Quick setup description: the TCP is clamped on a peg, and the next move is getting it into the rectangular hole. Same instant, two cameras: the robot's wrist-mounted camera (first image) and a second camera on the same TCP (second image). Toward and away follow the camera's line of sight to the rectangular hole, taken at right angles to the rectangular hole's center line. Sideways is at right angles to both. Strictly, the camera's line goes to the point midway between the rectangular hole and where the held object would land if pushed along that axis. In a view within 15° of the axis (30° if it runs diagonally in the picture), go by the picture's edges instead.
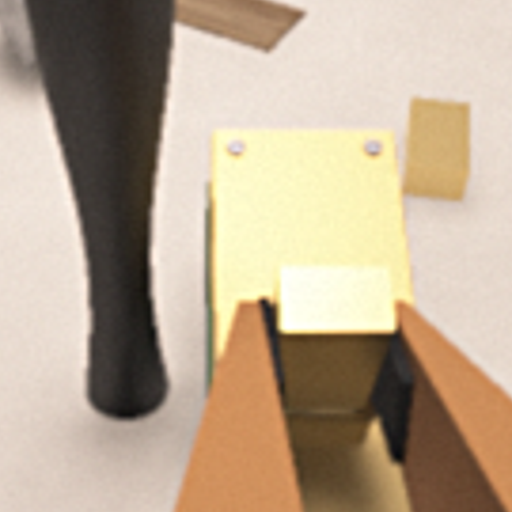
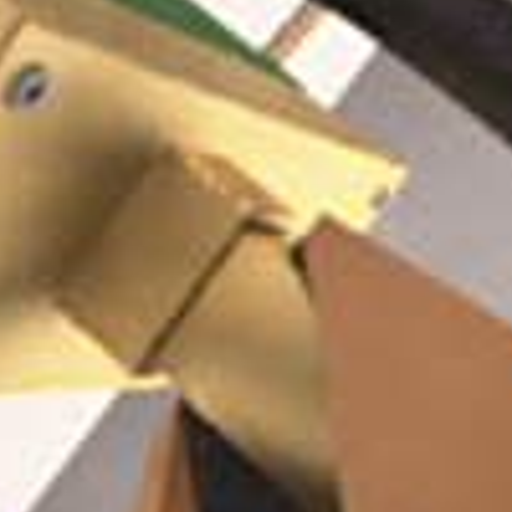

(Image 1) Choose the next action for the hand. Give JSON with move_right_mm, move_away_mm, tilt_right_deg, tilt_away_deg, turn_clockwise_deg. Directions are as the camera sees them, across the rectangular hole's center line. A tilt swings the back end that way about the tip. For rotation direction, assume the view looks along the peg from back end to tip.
{"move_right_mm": -0.2, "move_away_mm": -0.3, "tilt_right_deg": 0, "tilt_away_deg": 0, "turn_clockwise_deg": 0}
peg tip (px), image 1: (313, 380)
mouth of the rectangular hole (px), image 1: (312, 382)
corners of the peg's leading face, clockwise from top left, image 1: (265, 353), (357, 353), (362, 408), (268, 408)
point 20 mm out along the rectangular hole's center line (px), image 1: (325, 334)
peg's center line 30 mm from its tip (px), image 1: (334, 305)
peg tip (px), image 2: (219, 299)
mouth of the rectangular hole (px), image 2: (219, 296)
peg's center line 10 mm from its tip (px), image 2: (288, 360)
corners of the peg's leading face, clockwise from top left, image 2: (247, 231), (286, 238), (194, 361), (149, 363)
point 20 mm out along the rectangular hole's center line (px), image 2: (361, 422)
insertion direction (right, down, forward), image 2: [-0.68, -0.59, 0.45]
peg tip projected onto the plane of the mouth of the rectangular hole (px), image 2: (218, 298)
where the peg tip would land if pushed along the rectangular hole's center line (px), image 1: (313, 381)

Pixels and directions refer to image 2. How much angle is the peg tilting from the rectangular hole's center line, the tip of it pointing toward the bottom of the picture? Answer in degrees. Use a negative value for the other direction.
0
